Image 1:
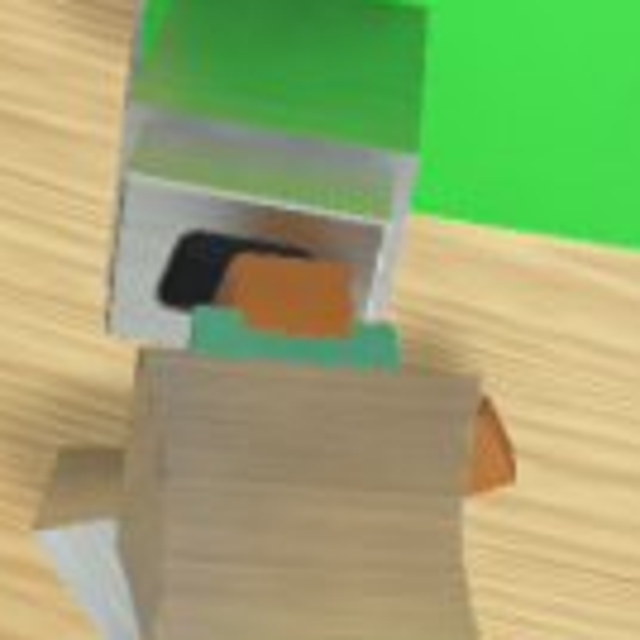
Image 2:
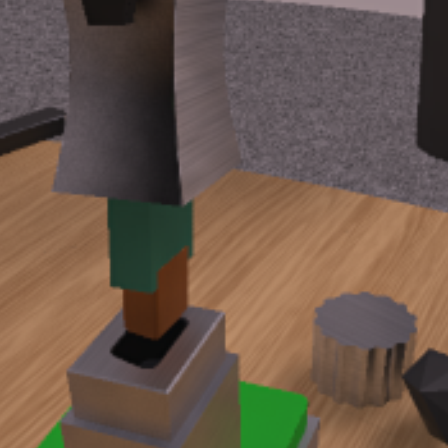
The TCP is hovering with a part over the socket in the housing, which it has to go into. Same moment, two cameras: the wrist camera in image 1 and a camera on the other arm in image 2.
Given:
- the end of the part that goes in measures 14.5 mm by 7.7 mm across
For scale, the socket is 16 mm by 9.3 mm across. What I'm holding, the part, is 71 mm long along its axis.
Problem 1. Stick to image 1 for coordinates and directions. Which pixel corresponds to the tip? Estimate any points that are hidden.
(286, 289)
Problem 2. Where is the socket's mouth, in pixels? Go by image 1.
(242, 281)
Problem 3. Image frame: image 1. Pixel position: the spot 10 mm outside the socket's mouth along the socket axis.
(228, 338)
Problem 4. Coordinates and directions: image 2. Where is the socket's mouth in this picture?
(148, 338)
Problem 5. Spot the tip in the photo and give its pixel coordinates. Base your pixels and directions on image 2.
(154, 320)
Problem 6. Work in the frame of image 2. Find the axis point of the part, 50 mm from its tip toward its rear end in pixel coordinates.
(150, 40)
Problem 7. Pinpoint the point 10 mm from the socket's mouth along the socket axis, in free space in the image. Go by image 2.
(143, 290)
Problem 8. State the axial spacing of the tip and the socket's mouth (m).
0.0010 m
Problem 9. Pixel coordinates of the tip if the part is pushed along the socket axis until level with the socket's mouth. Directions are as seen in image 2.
(155, 325)
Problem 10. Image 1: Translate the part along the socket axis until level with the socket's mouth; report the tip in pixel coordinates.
(288, 283)
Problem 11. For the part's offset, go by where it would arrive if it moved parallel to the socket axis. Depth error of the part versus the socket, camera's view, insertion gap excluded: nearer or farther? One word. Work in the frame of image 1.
nearer
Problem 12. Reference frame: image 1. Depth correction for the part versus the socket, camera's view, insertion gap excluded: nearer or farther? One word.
farther
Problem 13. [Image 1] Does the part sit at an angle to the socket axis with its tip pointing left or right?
left
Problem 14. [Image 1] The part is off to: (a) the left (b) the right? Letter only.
b
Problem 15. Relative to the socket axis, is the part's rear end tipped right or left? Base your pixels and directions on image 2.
right
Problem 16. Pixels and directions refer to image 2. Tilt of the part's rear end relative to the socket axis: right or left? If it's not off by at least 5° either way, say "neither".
neither
